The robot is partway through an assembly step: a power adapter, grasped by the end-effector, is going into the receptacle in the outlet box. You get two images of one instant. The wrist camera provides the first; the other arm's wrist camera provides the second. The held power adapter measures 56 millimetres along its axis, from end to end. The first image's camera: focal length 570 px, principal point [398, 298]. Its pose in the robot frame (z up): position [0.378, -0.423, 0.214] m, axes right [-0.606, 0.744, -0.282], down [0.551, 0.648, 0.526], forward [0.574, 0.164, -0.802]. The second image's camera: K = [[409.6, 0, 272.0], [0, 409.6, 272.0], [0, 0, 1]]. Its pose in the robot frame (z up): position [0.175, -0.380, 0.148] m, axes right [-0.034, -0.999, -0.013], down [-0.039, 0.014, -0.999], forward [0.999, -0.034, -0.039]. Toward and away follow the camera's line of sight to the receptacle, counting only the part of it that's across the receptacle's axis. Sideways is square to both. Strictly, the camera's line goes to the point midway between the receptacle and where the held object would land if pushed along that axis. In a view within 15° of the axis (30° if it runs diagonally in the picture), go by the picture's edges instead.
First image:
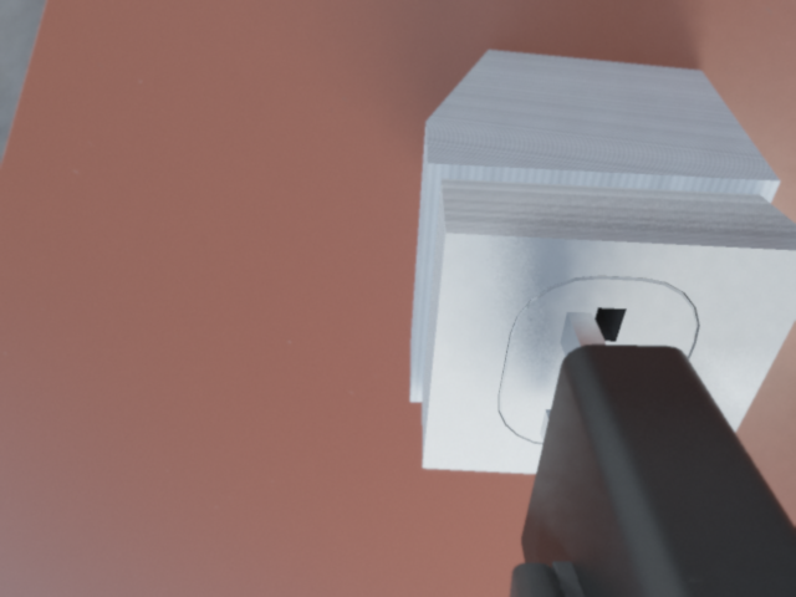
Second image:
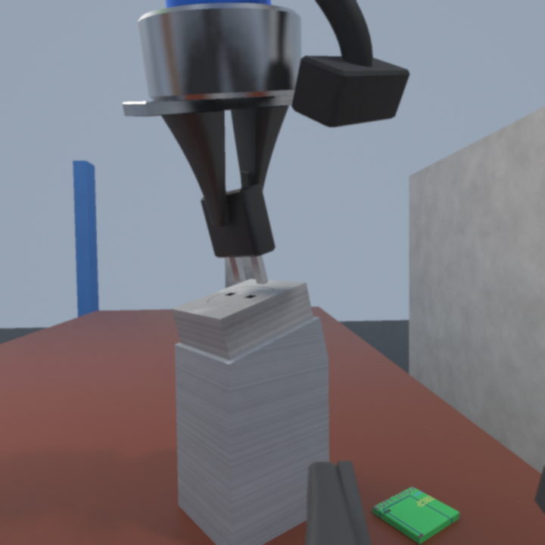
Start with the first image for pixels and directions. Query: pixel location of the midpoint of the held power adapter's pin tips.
[563, 375]

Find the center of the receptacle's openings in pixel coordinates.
[592, 371]

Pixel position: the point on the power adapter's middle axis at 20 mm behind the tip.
[593, 465]

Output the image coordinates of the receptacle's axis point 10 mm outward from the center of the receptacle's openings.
[607, 409]

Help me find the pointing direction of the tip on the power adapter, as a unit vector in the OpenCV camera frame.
[0.01, -0.56, 0.83]

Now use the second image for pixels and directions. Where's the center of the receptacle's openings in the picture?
[240, 295]

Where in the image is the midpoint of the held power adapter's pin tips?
[251, 282]

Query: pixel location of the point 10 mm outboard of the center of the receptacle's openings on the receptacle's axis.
[236, 279]

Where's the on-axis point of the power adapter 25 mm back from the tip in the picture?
[241, 243]

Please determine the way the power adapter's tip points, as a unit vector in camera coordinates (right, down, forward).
[0.22, 0.95, 0.21]

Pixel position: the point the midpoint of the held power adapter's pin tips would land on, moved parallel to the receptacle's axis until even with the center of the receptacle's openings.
[253, 291]

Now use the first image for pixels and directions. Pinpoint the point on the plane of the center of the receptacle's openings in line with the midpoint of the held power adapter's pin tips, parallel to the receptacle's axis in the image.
[556, 354]

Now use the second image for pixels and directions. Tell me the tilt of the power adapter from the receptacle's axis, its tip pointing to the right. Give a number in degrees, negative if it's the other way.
1

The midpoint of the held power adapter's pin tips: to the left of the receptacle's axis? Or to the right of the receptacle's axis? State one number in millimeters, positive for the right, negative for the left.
9

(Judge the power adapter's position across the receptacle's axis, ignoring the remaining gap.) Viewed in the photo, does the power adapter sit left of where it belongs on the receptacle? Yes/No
No

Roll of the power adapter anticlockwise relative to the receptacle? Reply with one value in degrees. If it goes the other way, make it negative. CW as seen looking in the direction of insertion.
1

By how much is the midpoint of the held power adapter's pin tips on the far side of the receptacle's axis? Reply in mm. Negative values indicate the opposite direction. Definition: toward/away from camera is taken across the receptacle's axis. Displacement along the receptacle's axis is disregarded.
1

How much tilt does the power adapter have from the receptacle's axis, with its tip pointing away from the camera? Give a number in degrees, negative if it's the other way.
1

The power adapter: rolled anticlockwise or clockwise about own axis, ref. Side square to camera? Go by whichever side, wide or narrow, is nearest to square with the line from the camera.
Anticlockwise

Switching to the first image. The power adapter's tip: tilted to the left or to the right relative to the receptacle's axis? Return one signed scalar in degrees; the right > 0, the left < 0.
-1

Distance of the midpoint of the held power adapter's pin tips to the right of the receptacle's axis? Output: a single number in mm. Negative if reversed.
-5

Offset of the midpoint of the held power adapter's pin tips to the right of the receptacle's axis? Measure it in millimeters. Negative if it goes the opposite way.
-5
